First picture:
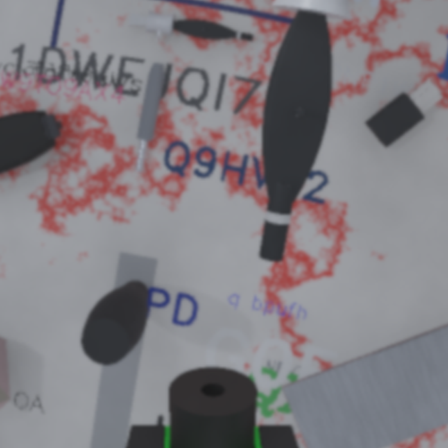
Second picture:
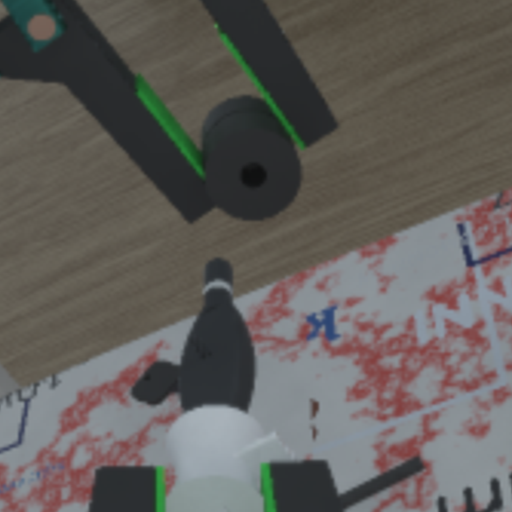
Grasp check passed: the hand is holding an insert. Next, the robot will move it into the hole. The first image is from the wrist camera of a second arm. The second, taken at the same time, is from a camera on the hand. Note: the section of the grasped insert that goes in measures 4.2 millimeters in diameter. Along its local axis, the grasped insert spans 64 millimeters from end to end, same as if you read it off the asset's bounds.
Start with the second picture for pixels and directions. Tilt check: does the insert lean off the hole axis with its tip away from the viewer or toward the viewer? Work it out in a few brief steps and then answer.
Tip at (218, 269)
50 mm back along its center line: (215, 491)
If it were straight, that would be at (237, 438)
The difference has a component of 52.2 px away from the viewer
At about 7.28 px/mm, that's 52.2 / 7.28 = 7.2 mm
Its back end leans asin(7.2 / 50) = 8° that way, so its tip points toward the viewer
Final answer: Toward
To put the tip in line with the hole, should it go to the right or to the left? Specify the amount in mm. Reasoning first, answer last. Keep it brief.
Tip at (218, 269), hole at (253, 175)
Gap along the axis ≈ 25.8 mm
Pushed straight in, it lands at (211, 211)
Its miss has a component of 46.9 px to the left
Scale that way ≈ 5.9 px/mm
Offset = 46.9 / 5.9 = 7.9 mm
Final answer: 7.9 mm right
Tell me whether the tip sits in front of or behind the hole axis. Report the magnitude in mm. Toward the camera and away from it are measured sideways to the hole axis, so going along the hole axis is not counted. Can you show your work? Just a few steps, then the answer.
The second picture: tip at (218, 269), hole at (253, 175)
The first picture: tip at (270, 258), hole at (213, 389)
Let g be the gap along the axis, d the offset away from the second picture's camera, and s the offset to the right in the second picture
s ≈ -8.0 mm
In the second picture it looks 12.7 mm out along the axis: 0.32 g + 0.95 d + 0.06 s = 12.7
In the first picture it looks 22.4 mm out along the axis: 0.83 g + 0.5 d + 0.22 s = 22.4
Solving: g = 26.0 mm, d = 5.1 mm
Final answer: 5.1 mm behind
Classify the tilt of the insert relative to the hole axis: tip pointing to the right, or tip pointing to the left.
Right
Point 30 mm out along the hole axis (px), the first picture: (215, 237)
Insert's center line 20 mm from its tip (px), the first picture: (290, 142)
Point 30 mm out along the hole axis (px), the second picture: (267, 239)
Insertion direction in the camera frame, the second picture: [-0.03, -0.53, 0.85]
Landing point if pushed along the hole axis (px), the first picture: (263, 386)
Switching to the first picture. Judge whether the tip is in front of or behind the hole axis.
Behind
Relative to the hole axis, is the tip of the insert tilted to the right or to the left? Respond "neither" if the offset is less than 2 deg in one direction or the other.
Left
